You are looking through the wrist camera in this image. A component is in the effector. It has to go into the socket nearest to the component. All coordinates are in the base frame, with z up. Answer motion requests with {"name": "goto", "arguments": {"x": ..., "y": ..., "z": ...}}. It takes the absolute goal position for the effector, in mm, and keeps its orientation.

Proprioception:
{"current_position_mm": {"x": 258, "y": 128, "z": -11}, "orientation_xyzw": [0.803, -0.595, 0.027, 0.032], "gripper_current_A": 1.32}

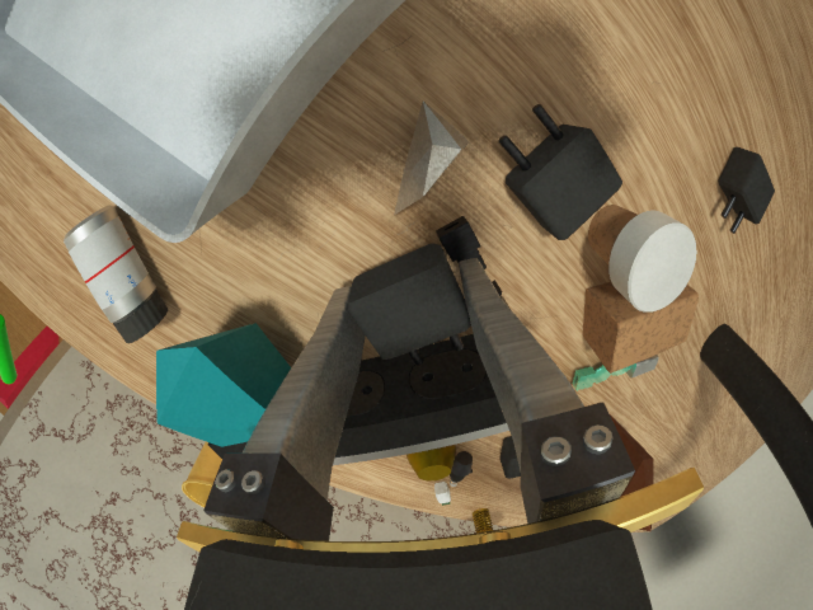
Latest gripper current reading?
1.32 A
